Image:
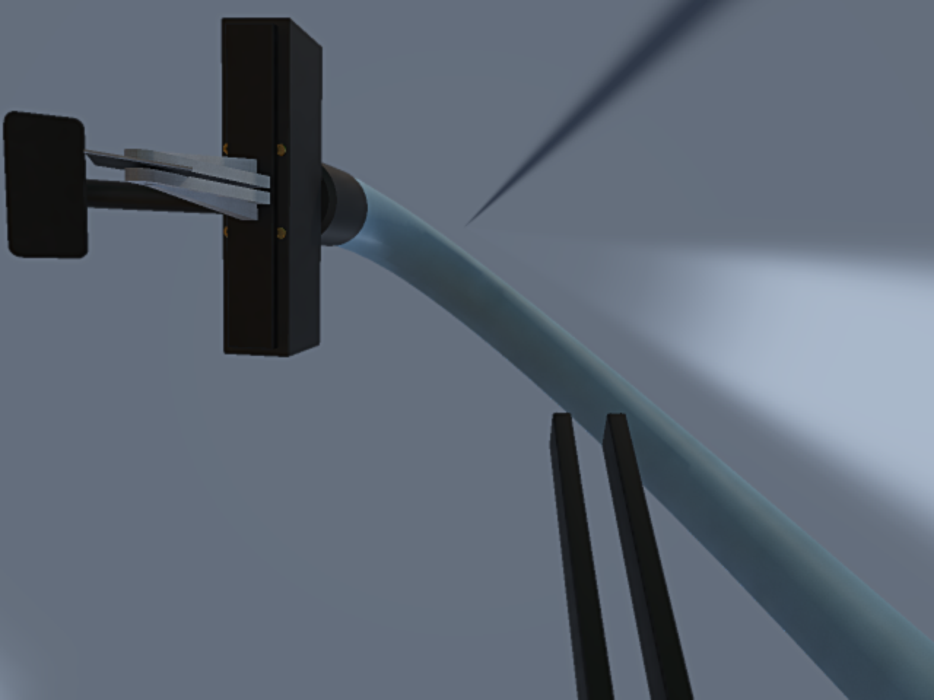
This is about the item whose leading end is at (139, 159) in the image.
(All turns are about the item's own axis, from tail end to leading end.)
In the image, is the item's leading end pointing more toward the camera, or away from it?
toward
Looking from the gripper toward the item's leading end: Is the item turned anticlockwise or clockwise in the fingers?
anticlockwise
